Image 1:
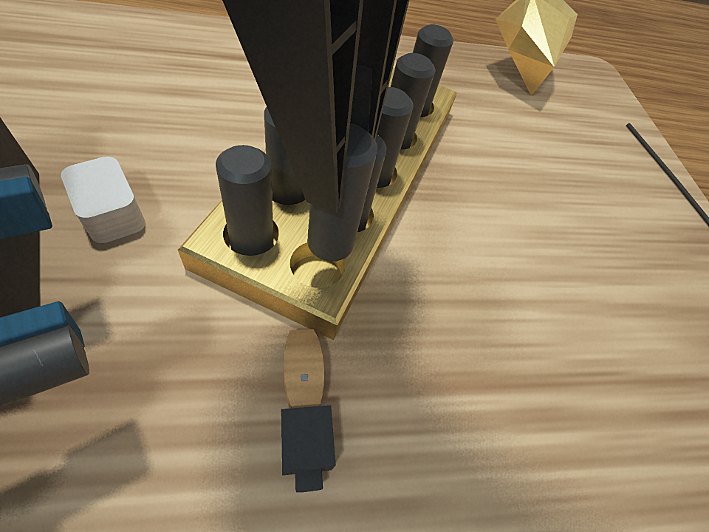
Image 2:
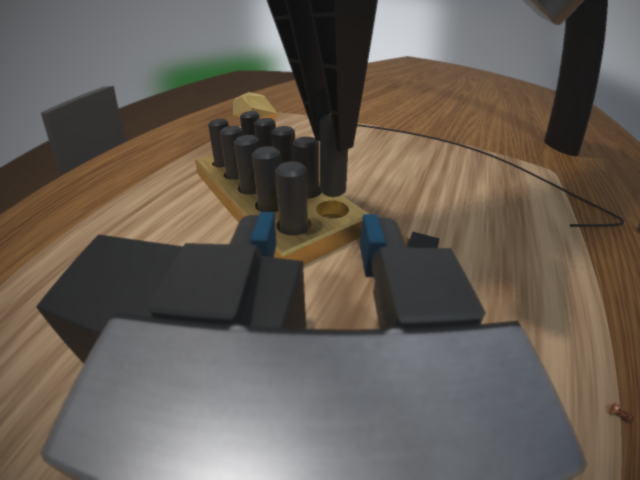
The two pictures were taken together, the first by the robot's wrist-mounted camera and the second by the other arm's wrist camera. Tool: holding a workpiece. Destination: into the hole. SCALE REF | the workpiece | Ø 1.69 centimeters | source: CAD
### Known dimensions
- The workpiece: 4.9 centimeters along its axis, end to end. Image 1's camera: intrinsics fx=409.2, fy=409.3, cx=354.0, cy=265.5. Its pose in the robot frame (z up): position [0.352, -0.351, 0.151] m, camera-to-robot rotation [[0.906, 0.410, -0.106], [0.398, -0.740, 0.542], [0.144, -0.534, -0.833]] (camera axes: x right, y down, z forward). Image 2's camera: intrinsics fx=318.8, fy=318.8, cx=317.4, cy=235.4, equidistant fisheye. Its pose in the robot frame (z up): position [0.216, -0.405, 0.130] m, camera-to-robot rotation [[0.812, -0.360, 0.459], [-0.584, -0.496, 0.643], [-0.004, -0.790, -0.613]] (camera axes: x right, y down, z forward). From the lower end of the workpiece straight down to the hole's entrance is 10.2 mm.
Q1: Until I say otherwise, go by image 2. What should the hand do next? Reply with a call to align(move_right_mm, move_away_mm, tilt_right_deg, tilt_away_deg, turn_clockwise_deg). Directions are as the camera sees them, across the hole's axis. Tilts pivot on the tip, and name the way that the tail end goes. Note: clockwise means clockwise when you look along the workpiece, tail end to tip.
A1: align(0.0, -4.2, 0, 0, 0)
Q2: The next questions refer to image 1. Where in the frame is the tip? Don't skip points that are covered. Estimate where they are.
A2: x=330, y=244
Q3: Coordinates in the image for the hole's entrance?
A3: x=317, y=263
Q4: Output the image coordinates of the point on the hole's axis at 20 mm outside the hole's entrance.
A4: x=322, y=231
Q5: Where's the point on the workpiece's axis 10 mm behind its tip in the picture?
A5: x=333, y=228
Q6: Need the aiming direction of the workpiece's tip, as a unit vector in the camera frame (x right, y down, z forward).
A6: [-0.14, 0.53, 0.84]
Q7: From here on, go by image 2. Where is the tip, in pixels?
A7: x=332, y=191
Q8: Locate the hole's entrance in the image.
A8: x=332, y=209
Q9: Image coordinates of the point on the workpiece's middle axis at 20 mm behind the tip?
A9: x=333, y=163
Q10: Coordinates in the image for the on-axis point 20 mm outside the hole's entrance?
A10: x=333, y=181
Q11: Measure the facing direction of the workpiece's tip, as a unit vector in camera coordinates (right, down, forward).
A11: [0.00, 0.79, 0.62]
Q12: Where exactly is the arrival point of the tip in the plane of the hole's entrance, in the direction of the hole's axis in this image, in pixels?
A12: x=332, y=205
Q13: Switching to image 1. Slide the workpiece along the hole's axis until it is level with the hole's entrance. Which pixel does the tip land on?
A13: x=327, y=260
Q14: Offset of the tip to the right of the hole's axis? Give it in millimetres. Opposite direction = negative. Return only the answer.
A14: 4
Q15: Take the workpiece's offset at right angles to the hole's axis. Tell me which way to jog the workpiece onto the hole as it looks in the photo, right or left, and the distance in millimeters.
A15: Left, 4 millimeters
